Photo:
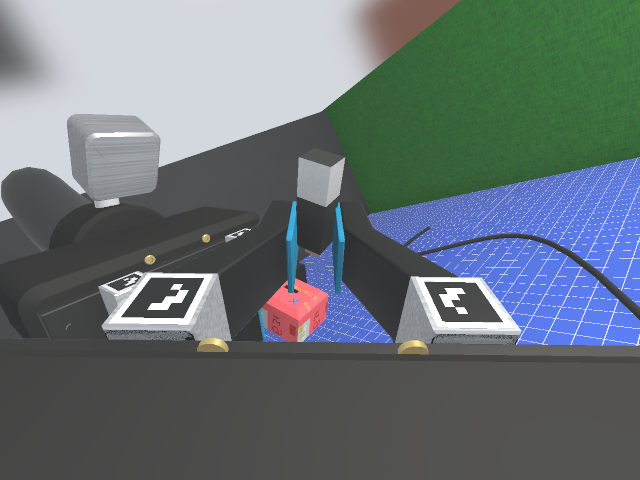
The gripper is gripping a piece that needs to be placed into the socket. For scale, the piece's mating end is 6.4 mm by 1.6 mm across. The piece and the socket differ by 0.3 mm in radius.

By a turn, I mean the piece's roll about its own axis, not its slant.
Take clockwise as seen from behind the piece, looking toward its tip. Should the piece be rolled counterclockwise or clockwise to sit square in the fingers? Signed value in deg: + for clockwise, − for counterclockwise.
-29

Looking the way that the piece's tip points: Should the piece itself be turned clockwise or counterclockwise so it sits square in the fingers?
Counterclockwise
